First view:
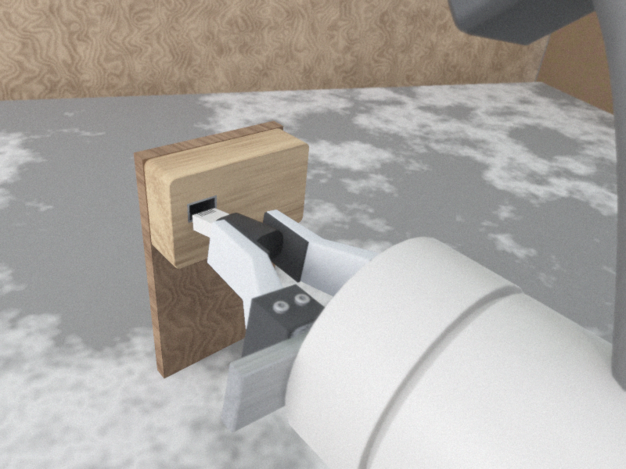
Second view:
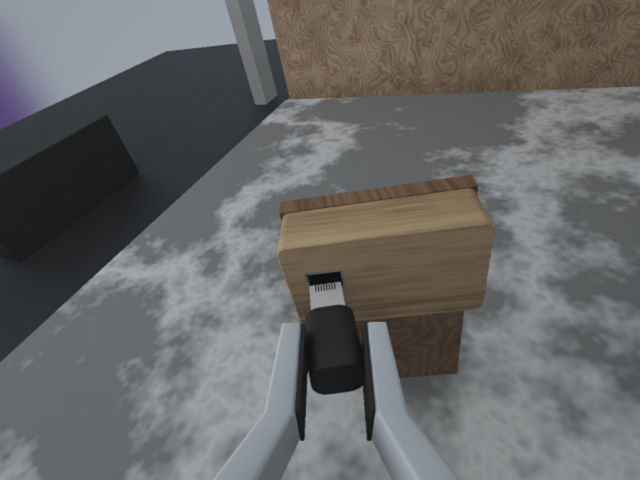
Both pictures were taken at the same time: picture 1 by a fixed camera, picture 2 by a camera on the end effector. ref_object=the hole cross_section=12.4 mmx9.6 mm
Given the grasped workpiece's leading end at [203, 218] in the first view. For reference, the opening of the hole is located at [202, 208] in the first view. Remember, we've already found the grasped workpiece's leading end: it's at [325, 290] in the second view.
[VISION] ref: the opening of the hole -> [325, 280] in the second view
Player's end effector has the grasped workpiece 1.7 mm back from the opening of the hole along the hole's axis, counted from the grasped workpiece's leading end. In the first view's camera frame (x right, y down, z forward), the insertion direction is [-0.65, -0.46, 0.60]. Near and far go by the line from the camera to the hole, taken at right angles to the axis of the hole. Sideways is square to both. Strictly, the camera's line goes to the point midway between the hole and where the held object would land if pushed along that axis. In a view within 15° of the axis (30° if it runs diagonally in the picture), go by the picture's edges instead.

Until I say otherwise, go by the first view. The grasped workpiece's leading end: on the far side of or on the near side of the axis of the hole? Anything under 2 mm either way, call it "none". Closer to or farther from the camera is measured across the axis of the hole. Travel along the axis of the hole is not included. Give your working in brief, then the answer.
The first view: leading end at [203, 218], hole at [202, 208]
The second view: leading end at [325, 290], hole at [325, 280]
Let g be the gap along the axis, d the offset away from the first view's camera, and s the offset downward in the first view
s ≈ 2.8 mm
In the first view it looks 3.1 mm out along the axis: 0.67 g + 0.74 d - 0.01 s = 3.1
In the second view it looks 0.2 mm across the axis (right is positive): 0.77 d - 0.64 s = 0.2
Solving: g = 1.8 mm, d = 2.6 mm
Final answer: far side
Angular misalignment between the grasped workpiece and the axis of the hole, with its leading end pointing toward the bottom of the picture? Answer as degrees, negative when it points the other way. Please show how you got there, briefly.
Leading end at [203, 218]
30 mm back along its center line: [251, 239]
If it were straight, that would be at [245, 252]
The difference has a component of 14.2 px toward the top of the picture
At about 2.58 px/mm, that's 14.2 / 2.58 = 5.5 mm
Its tail end leans asin(5.5 / 30) = 11° that way, so its leading end points toward the bottom of the picture
Final answer: +11
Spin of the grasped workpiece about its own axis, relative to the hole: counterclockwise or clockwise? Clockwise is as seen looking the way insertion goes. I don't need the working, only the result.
clockwise
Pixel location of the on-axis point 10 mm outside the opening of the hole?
[215, 219]
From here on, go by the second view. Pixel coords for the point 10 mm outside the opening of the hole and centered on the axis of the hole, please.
[325, 301]
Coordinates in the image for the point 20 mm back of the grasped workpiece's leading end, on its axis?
[331, 329]
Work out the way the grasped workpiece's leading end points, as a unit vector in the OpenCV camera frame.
[-0.08, -0.51, 0.86]
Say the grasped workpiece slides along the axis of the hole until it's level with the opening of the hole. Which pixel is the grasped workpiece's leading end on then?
[325, 287]
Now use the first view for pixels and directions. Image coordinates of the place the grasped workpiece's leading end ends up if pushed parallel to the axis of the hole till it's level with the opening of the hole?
[201, 216]
